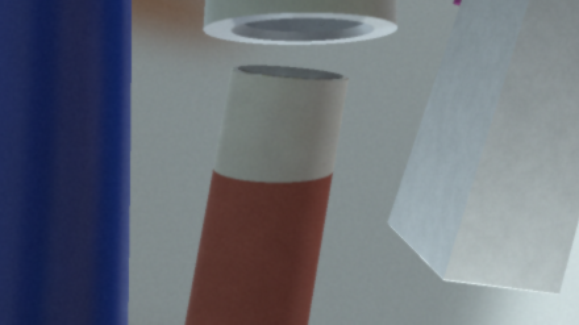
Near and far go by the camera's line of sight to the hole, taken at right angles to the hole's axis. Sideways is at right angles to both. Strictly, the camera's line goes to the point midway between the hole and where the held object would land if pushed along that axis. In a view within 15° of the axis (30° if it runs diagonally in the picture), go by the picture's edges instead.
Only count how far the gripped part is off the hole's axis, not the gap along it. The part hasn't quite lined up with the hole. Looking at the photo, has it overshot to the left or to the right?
It has overshot to the left.
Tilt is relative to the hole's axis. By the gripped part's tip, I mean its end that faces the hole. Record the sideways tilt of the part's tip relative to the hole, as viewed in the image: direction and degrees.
Right, 7°
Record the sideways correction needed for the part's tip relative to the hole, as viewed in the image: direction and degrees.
Left, 7°
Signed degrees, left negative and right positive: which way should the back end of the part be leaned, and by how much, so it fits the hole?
+7°
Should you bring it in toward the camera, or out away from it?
In toward the camera
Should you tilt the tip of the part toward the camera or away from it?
away
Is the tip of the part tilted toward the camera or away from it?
toward
